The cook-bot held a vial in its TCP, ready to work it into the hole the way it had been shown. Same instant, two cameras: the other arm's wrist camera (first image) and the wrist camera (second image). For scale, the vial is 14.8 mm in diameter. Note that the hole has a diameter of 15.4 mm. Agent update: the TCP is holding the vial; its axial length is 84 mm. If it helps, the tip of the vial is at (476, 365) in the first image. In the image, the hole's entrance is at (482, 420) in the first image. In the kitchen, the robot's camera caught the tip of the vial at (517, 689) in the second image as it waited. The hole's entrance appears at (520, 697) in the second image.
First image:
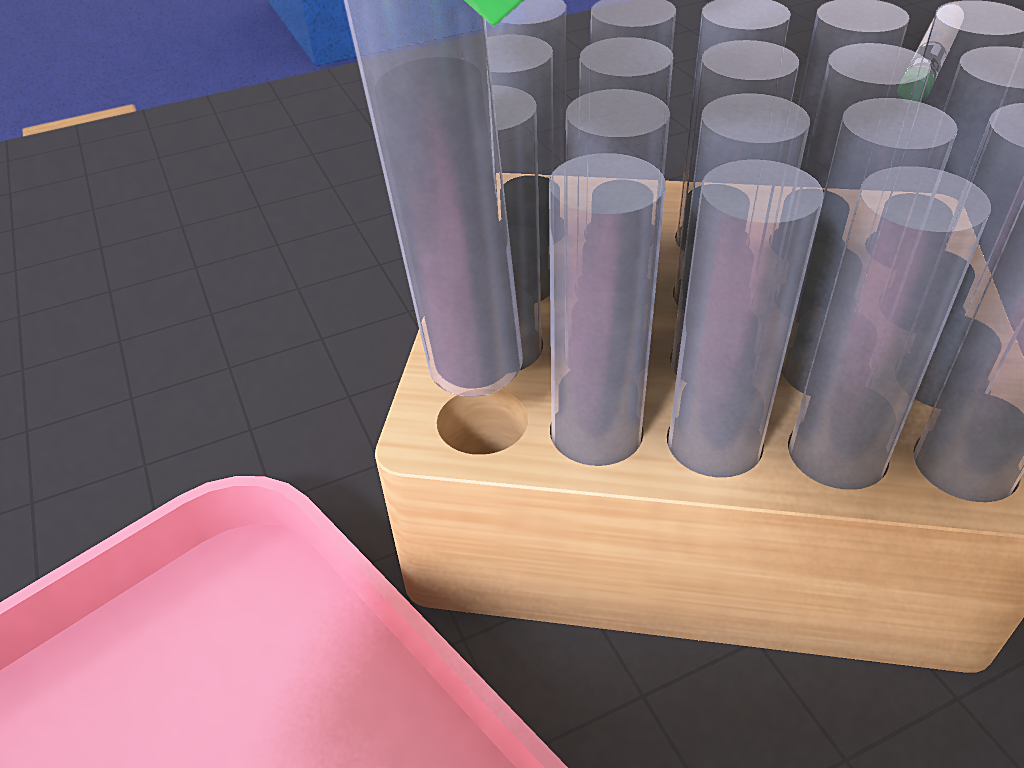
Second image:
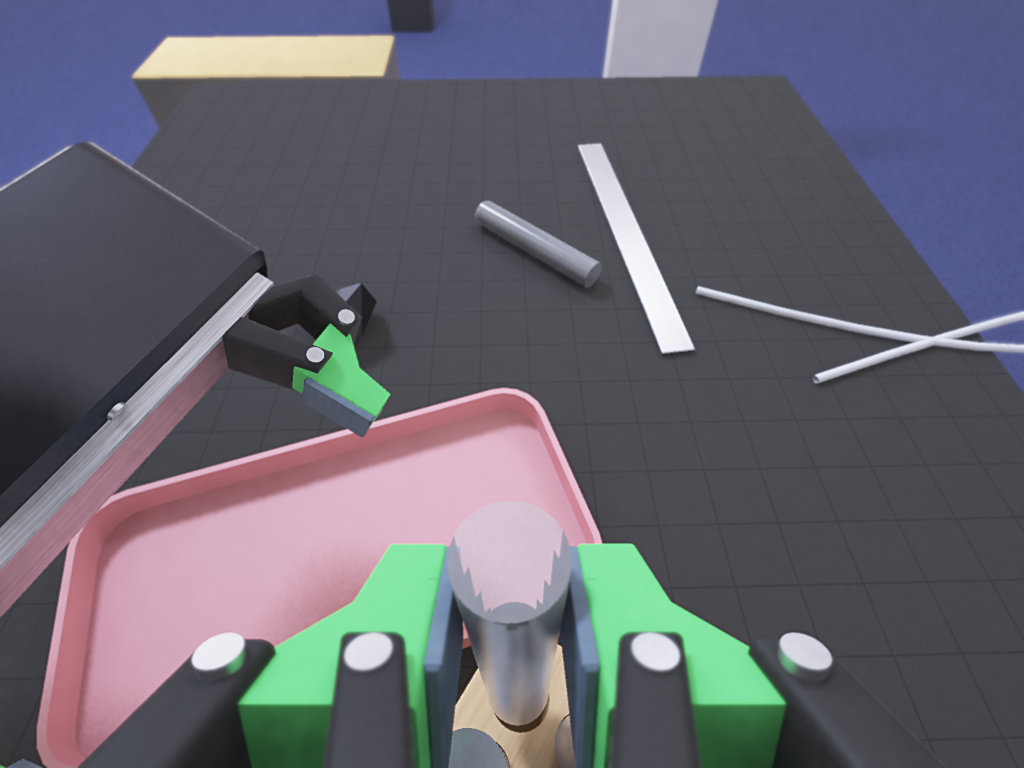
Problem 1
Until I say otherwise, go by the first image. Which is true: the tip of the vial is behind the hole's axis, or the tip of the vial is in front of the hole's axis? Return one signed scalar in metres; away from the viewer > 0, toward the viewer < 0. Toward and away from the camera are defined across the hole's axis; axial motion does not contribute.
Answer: -0.0010
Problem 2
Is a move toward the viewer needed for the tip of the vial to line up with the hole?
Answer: No
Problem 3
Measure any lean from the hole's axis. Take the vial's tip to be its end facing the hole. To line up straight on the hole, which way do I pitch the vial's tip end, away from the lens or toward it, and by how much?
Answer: Toward the lens, 2°
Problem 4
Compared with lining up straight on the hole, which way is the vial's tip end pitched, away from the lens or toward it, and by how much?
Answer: Away from the lens, 2°
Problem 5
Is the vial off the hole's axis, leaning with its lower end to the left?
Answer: No
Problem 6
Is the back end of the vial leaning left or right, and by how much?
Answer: Left, 3°
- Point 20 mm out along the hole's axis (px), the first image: (473, 329)
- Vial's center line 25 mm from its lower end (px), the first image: (454, 236)
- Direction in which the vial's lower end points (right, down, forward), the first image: [0.09, 0.68, 0.73]
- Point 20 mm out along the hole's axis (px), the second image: (521, 688)
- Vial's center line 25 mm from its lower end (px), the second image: (516, 667)
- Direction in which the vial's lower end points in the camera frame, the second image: [0.02, 0.64, 0.77]
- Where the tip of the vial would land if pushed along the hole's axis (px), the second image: (517, 695)
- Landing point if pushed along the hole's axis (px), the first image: (481, 424)
